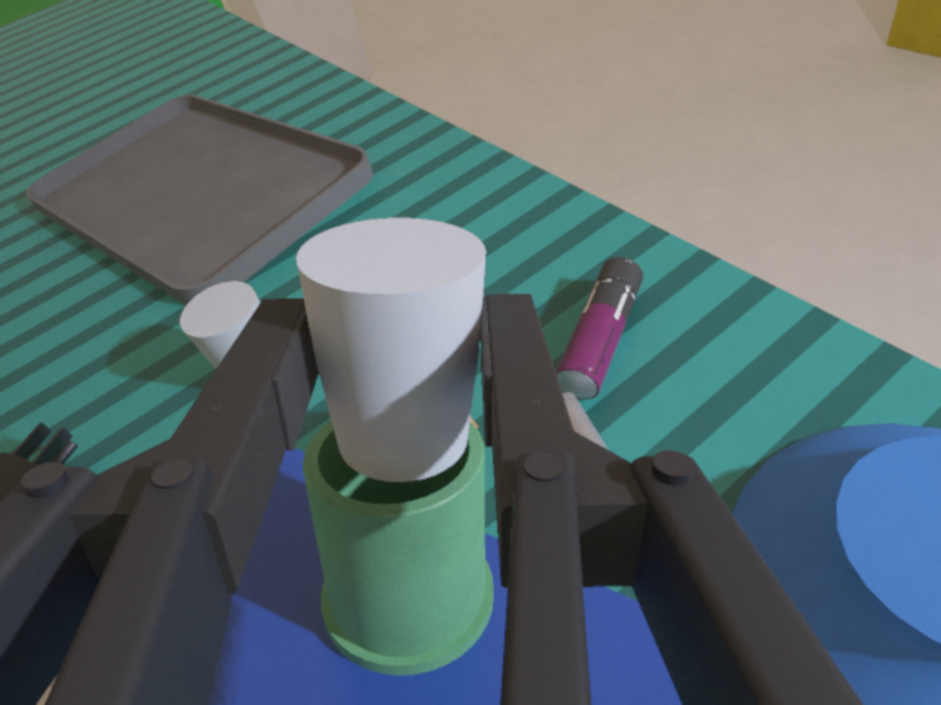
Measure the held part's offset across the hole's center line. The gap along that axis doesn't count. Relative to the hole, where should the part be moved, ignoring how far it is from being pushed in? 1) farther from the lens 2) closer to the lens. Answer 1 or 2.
2

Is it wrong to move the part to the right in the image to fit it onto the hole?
Yes
